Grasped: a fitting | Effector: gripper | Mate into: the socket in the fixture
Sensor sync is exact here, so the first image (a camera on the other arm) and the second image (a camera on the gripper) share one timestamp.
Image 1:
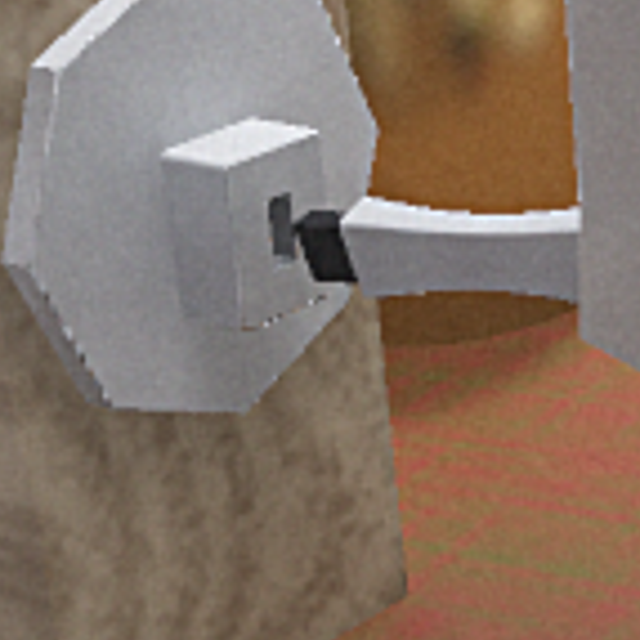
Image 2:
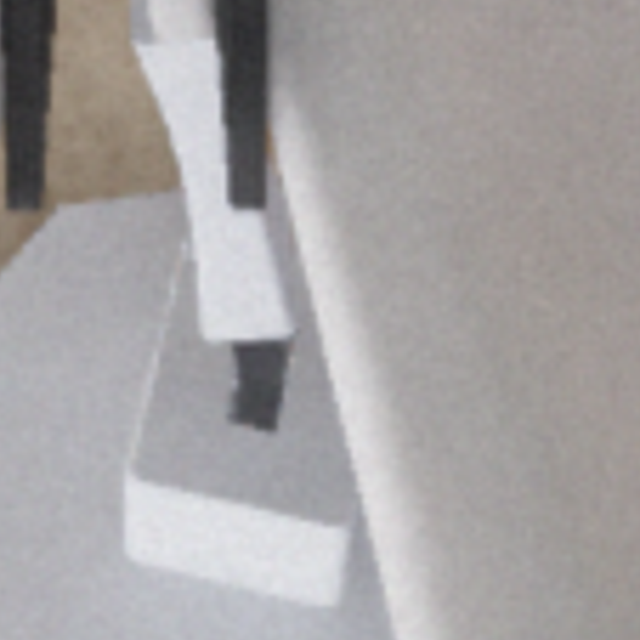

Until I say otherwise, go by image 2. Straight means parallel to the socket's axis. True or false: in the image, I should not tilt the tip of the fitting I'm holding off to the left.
False
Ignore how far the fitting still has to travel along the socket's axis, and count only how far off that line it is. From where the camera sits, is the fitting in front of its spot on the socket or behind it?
behind
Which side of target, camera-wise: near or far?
Far.
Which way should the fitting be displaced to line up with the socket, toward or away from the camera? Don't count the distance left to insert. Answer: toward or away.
toward
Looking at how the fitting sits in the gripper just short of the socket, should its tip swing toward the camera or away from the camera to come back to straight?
Its tip should swing 4° toward the camera.
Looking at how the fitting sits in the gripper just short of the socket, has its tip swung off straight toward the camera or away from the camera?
Its tip has swung 4° away from the camera.
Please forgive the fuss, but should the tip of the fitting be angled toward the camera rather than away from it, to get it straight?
Yes
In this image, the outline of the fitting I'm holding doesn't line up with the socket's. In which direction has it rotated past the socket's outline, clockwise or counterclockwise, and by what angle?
Counterclockwise, 14°.
